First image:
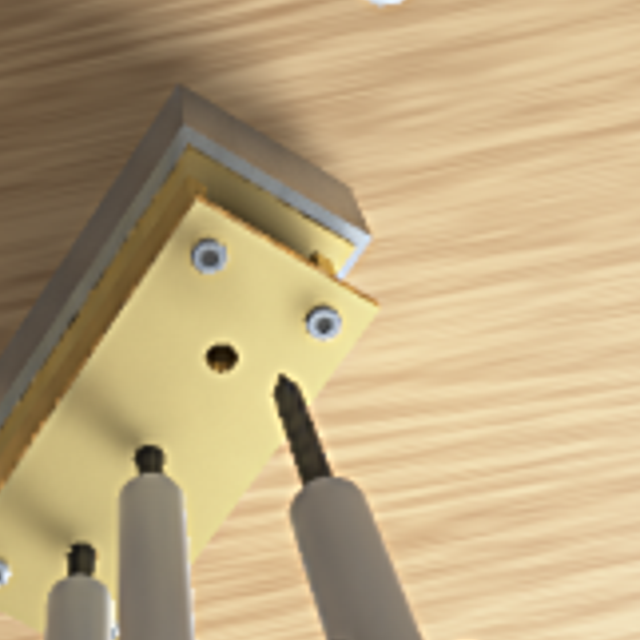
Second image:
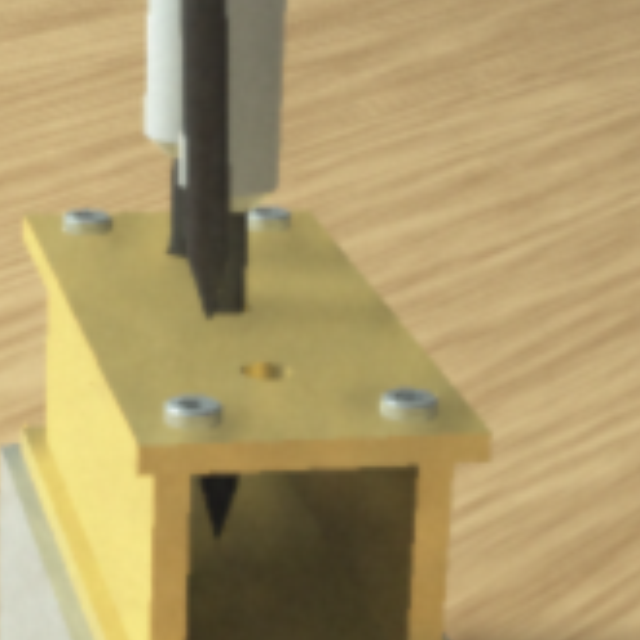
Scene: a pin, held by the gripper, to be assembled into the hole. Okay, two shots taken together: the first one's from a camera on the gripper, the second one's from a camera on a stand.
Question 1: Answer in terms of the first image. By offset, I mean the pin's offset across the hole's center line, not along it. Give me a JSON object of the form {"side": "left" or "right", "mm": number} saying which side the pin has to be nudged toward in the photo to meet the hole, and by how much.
{"side": "left", "mm": 7.3}
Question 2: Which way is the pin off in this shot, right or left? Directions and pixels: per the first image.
It's off to the right.
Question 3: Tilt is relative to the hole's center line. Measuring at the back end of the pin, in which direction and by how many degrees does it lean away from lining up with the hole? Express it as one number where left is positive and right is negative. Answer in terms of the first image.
-3°
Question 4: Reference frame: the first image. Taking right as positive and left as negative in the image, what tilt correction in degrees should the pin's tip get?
3°
